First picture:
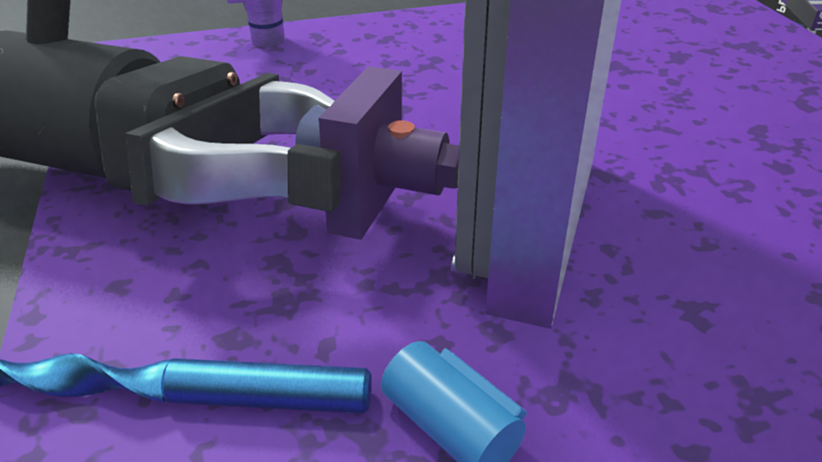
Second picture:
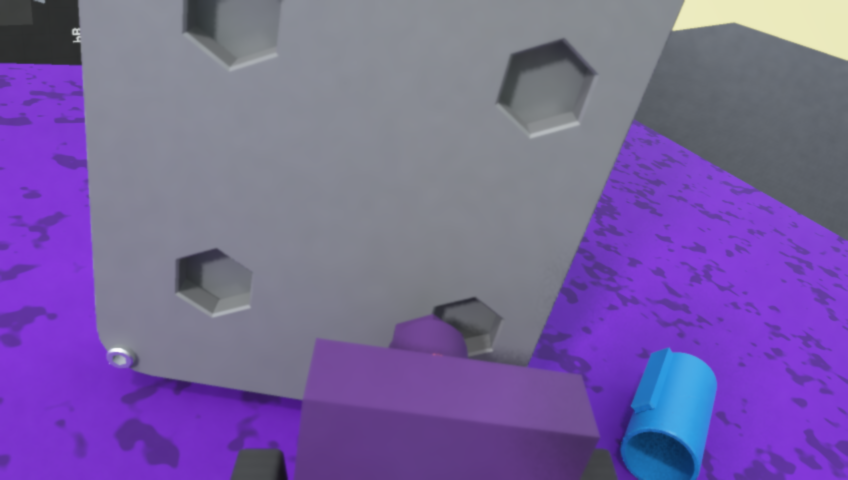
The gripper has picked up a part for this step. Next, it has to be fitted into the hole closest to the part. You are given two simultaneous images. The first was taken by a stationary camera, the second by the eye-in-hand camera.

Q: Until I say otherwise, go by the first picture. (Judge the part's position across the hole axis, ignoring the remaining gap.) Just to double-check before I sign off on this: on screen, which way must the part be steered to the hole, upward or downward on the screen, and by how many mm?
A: Downward, 4.0 mm
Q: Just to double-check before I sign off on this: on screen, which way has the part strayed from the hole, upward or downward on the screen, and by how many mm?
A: Upward, 4.0 mm
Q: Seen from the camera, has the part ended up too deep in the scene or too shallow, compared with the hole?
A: Too deep
